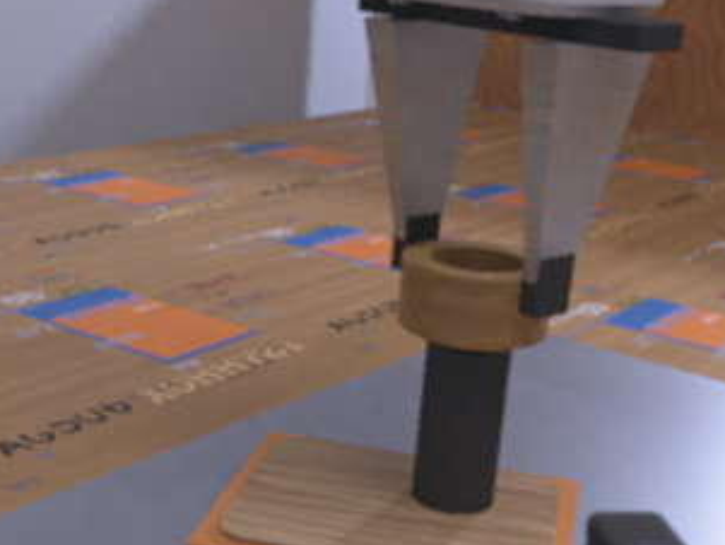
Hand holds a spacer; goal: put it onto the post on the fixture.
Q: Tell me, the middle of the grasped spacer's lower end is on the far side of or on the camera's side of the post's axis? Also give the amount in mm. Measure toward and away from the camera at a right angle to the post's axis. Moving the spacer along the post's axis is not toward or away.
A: 0 mm
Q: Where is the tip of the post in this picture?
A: (469, 340)
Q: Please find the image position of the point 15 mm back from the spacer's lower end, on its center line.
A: (478, 268)
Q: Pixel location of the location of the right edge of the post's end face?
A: (513, 345)
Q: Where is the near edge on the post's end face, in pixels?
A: (468, 354)
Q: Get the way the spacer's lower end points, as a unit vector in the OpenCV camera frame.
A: [-0.06, 0.95, 0.31]
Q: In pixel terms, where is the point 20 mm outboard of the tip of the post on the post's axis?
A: (478, 264)
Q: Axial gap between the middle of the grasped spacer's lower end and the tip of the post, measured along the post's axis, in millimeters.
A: 4 mm
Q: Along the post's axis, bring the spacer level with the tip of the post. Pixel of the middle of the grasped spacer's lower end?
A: (469, 341)
